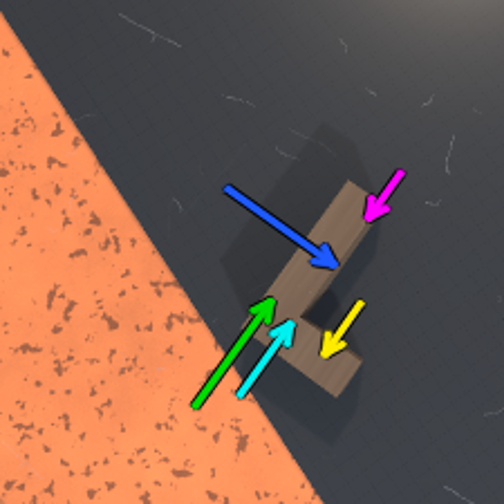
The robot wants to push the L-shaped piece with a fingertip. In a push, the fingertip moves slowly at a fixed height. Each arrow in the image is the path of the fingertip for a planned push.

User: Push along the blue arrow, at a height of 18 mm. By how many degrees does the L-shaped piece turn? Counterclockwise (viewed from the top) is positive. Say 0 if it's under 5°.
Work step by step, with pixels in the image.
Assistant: The push goes from [227, 188] to [333, 264].
In the image, it goes mostly right.
The center of mass is at [316, 292].
The push's line passes above the center of mass.
Pushing right, above the center of mass, turns it clockwise.
Answer: -27
